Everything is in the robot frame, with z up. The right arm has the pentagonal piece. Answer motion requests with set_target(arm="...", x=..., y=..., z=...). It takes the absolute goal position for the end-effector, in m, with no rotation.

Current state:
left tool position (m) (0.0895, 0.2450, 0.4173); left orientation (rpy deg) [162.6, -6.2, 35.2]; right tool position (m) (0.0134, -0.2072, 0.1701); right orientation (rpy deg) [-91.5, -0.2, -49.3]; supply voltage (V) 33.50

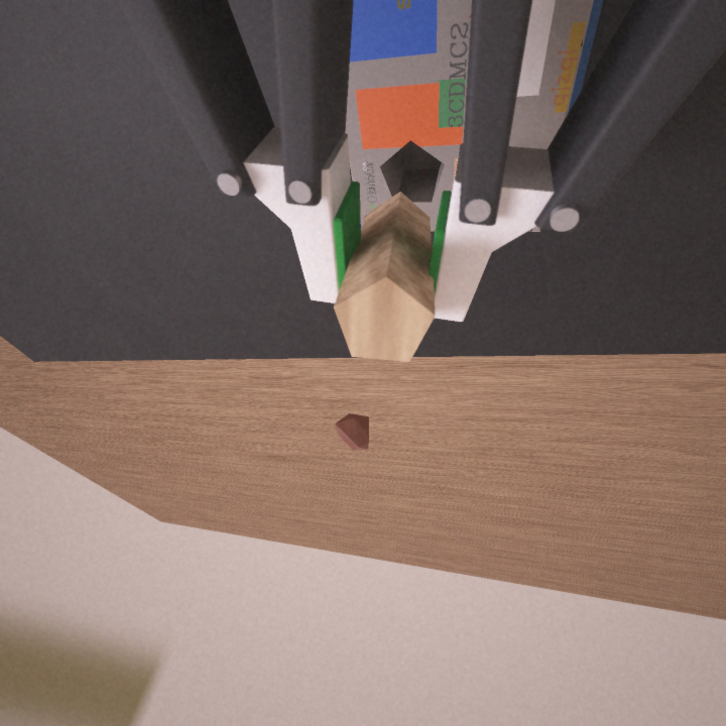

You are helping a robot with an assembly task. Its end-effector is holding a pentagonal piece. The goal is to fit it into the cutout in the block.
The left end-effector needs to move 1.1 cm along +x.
set_target(arm="left", x=0.1005, y=0.2450, z=0.4173)
